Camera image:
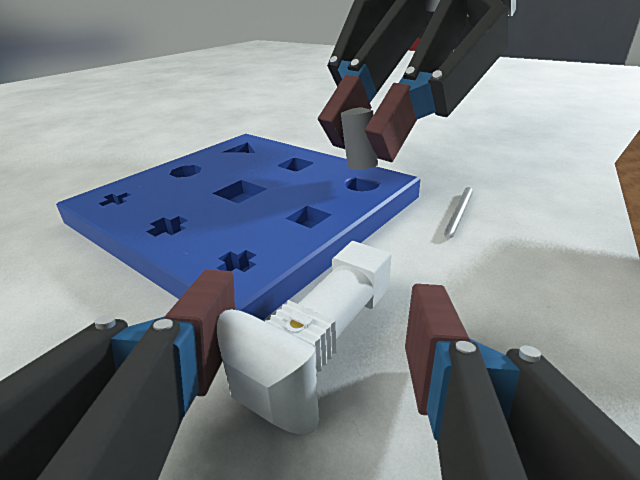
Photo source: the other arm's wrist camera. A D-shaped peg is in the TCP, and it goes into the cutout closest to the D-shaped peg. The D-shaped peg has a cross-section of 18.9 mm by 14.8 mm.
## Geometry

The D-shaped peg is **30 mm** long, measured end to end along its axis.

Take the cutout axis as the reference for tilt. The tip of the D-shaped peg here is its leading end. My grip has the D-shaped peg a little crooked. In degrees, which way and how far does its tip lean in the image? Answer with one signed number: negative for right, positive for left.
-7.0°
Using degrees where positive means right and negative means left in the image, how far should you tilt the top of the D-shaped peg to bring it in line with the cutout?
7.0°
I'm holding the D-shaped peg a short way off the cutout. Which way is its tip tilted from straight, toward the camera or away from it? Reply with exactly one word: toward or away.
toward
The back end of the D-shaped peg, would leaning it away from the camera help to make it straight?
No
